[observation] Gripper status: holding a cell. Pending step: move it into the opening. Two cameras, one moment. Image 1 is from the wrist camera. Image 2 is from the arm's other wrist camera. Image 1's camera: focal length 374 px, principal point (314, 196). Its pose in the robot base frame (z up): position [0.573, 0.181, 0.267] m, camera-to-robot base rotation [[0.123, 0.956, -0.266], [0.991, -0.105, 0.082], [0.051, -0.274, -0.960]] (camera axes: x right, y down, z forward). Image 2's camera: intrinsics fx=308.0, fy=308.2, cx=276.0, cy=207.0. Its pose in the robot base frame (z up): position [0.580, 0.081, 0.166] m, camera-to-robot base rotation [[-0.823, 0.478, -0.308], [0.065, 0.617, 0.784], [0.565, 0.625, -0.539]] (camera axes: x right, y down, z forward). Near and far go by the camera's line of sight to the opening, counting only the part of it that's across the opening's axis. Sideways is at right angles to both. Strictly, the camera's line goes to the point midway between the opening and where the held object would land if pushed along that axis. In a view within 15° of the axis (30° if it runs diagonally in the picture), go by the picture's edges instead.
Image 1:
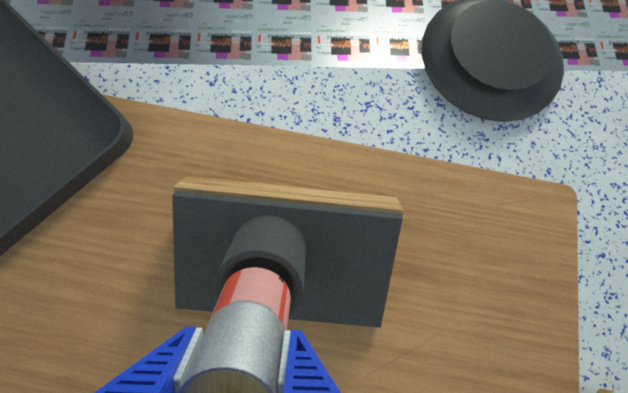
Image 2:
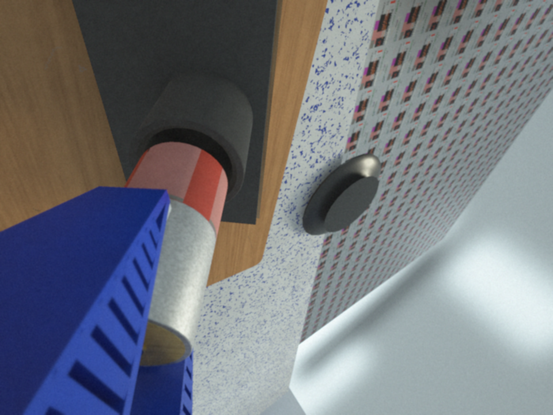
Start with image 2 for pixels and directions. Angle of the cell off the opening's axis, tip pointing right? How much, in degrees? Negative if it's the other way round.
0

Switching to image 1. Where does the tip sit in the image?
(256, 296)

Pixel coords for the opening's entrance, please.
(258, 289)

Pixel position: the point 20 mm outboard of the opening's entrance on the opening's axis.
(252, 315)

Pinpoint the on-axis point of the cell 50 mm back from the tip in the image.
(234, 379)

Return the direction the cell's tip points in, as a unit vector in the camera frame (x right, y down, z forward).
[0.01, -0.35, 0.94]

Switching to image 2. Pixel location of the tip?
(183, 179)

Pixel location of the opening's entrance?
(187, 169)

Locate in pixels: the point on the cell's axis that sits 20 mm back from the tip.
(169, 217)

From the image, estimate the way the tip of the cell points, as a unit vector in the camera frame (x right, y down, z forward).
[0.03, -0.70, 0.71]

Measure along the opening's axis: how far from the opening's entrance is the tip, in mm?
6.0 mm

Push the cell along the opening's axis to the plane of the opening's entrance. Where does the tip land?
(187, 169)

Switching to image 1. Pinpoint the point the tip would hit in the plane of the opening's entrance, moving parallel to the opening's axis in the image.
(258, 289)
